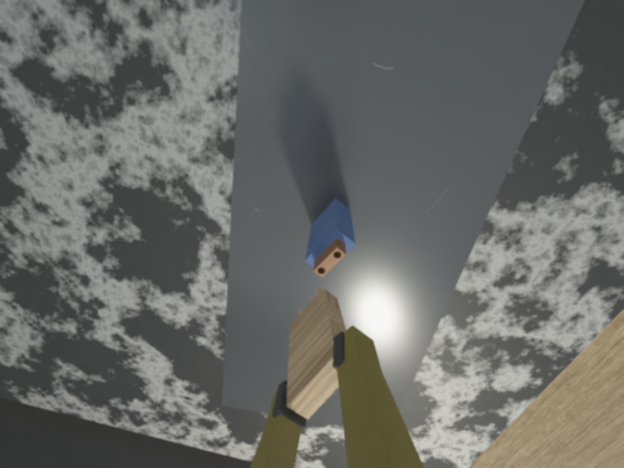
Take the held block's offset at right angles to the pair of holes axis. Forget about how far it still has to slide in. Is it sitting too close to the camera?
No
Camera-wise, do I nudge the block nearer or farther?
nearer
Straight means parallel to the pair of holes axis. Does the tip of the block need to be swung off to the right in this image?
Yes.
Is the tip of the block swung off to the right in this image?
No.
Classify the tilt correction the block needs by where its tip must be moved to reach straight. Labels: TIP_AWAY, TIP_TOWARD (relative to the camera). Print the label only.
TIP_TOWARD
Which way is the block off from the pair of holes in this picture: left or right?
left
